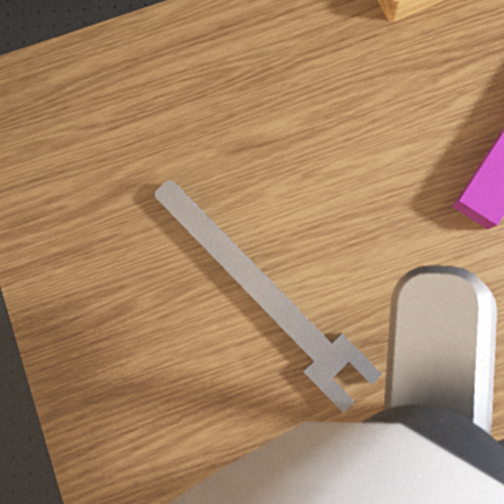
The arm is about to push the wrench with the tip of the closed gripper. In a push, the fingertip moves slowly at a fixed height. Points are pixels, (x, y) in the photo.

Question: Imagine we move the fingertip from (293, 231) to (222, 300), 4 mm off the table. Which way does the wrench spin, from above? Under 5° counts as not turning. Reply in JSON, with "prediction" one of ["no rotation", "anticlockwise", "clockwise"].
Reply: {"prediction": "anticlockwise"}
